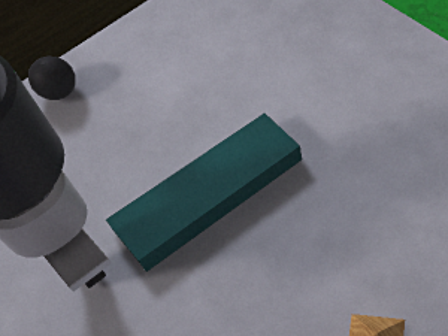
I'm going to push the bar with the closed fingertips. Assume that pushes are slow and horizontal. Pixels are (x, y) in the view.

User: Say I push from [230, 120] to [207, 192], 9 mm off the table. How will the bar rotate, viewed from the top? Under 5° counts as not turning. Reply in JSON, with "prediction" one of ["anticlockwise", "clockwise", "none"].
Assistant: {"prediction": "clockwise"}
